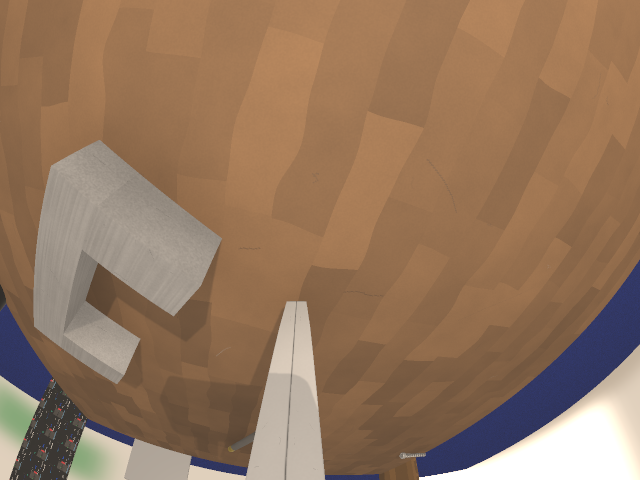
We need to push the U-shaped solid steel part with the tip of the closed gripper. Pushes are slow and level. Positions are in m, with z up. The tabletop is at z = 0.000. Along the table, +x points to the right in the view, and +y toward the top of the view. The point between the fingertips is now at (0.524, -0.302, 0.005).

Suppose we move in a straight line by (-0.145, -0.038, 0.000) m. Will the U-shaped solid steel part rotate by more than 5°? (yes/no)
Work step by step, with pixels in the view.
The push goes from (297, 310) to (100, 334).
In the view, it goes mostly left.
The center of mass is at (86, 284). Projected to the push's height, it's at (96, 271).
The push's line passes below the center of mass.
Pushing left, below the center of mass, turns it clockwise.
Answer: yes

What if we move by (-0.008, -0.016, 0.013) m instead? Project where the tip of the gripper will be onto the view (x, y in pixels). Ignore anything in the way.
(281, 349)
